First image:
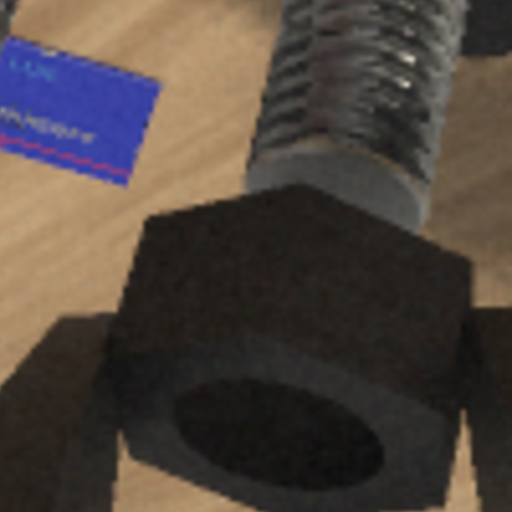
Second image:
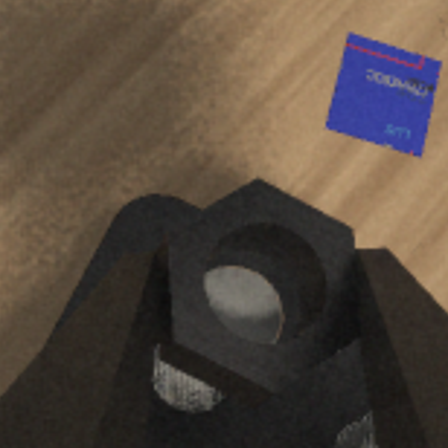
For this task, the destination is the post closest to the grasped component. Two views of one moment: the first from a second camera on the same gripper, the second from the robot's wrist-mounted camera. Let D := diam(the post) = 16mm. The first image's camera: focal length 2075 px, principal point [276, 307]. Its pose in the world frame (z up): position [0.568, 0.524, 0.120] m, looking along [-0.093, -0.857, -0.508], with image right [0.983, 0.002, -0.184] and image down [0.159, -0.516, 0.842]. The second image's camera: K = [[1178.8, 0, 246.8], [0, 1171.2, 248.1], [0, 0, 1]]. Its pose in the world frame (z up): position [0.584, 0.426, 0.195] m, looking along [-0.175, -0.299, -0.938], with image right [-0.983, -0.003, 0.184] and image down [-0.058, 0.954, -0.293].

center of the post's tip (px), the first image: [333, 205]
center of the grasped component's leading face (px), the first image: [314, 289]
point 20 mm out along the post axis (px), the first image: [289, 418]
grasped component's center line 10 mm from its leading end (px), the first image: [287, 396]
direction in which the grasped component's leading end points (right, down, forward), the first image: [0.22, -0.83, 0.52]
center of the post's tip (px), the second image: [233, 314]
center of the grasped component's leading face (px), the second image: [244, 306]
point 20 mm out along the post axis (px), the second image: [259, 278]
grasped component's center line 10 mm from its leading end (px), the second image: [260, 289]
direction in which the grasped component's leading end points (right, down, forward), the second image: [-0.22, 0.28, 0.94]
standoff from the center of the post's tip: 9 mm
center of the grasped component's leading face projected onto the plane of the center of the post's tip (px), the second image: [233, 320]
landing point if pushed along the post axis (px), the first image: [333, 199]
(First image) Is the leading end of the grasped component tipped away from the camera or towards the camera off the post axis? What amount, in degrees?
away, 1°
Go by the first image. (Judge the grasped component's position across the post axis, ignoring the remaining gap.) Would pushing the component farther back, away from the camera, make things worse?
No
